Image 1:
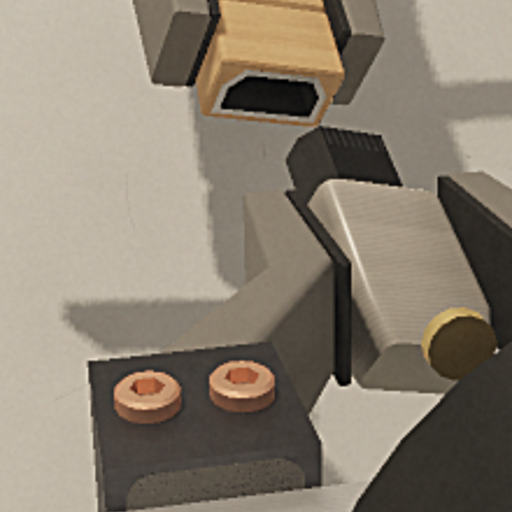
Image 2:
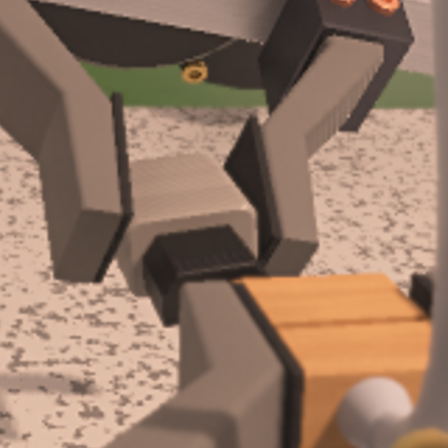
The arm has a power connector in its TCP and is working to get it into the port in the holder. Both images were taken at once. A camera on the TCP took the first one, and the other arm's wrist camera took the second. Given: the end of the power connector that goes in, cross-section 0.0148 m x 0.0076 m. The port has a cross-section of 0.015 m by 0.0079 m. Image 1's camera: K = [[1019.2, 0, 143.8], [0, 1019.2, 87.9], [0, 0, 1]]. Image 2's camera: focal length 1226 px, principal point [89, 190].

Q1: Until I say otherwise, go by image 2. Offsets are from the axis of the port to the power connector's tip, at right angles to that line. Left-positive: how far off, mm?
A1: 8.8 mm

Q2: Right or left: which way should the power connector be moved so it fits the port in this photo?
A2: right

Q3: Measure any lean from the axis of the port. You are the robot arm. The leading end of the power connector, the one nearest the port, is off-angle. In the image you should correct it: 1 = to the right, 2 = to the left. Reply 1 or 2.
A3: 2

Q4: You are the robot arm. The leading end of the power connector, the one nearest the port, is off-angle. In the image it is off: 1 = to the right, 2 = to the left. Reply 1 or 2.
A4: 1

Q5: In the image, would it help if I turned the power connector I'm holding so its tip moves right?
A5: No

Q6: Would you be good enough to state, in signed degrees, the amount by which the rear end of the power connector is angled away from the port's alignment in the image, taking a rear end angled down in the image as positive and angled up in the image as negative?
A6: -5°

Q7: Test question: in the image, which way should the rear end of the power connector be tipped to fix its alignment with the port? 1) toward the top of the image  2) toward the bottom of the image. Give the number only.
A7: 2

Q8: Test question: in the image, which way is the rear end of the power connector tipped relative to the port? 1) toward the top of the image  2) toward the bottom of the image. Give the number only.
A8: 1
